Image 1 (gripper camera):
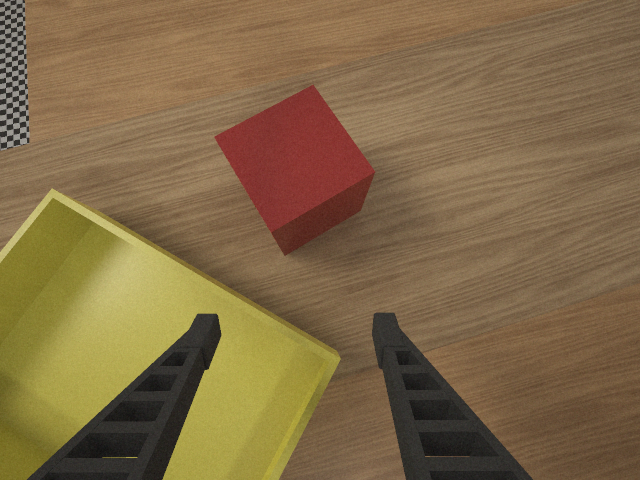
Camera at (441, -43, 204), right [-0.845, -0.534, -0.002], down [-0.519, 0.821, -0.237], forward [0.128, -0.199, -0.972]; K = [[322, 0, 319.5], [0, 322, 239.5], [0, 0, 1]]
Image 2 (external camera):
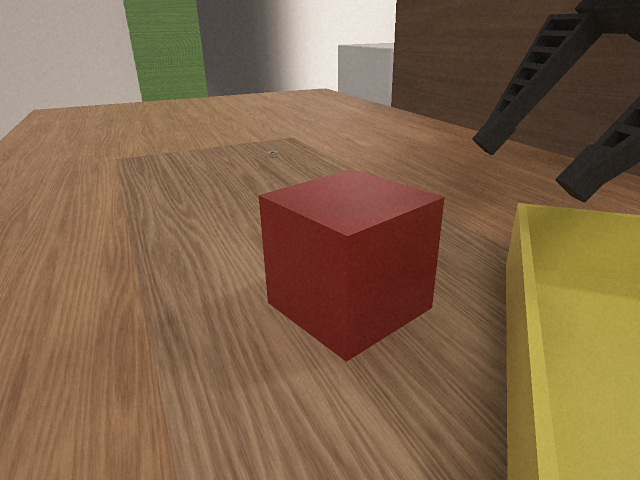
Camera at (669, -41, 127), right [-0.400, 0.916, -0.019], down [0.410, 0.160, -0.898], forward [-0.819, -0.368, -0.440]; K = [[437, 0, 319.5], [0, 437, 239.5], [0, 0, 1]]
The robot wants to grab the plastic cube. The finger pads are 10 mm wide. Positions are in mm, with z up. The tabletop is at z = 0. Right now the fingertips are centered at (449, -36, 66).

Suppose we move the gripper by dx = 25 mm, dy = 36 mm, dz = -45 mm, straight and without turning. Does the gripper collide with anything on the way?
Yes
